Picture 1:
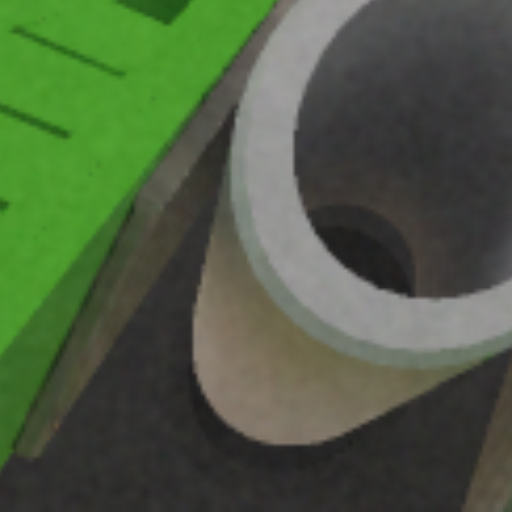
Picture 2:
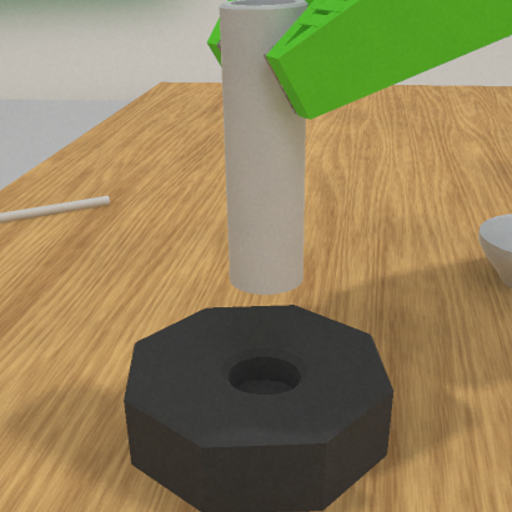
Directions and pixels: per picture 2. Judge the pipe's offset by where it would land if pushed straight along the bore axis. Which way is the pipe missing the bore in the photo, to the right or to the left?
It's missing it to the right.
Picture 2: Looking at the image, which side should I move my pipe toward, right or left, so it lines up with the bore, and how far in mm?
Left, 0.6 mm
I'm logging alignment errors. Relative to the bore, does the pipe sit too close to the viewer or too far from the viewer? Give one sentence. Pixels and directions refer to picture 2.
It sits too close to the viewer.
